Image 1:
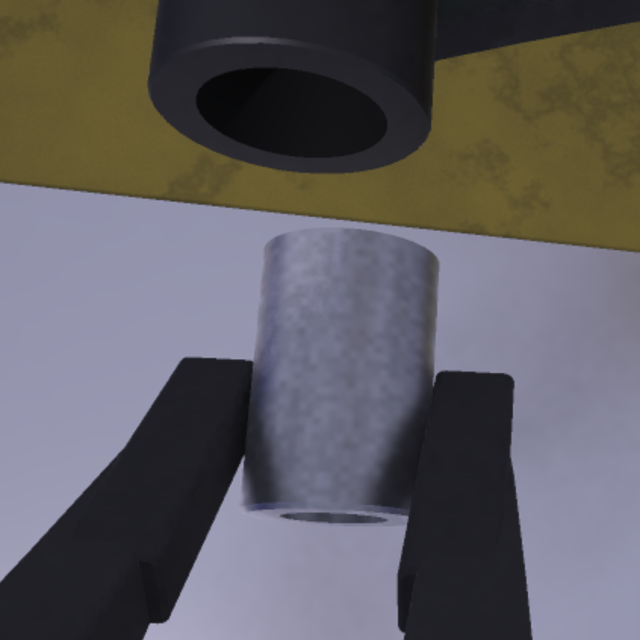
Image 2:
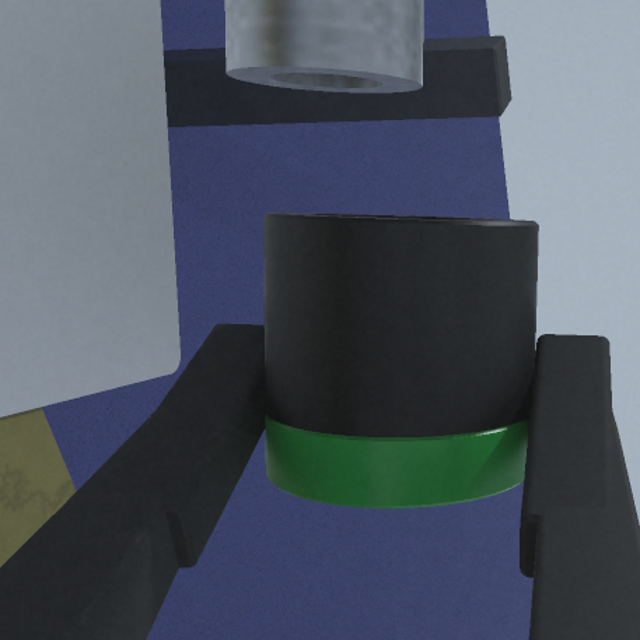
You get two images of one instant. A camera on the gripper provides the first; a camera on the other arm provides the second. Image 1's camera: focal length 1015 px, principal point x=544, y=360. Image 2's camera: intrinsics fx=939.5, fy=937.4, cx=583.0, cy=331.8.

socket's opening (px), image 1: x=293, y=116
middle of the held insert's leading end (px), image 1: x=353, y=260
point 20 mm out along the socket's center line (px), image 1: x=278, y=286
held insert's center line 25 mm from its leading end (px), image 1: x=337, y=475
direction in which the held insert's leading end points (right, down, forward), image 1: [0.02, -0.97, 0.25]
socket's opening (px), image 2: x=404, y=217
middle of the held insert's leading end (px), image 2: x=327, y=80
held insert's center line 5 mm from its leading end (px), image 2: x=326, y=32
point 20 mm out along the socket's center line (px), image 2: x=406, y=37
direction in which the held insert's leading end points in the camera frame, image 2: [-0.03, 0.99, 0.13]
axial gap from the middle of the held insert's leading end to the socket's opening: 14 mm
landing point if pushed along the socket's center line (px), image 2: x=327, y=215
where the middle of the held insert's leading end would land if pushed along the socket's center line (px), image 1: x=361, y=147
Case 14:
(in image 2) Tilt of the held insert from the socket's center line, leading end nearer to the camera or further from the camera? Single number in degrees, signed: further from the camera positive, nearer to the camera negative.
0
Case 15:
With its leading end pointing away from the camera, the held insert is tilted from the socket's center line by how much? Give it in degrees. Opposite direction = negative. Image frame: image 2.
0
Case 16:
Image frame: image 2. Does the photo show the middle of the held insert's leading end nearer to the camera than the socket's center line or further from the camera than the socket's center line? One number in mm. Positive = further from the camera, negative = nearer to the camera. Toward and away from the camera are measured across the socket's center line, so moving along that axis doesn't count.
-5
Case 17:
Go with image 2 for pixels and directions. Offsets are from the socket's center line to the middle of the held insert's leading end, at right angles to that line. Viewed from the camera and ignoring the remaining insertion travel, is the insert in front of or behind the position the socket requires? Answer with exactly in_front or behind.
in_front
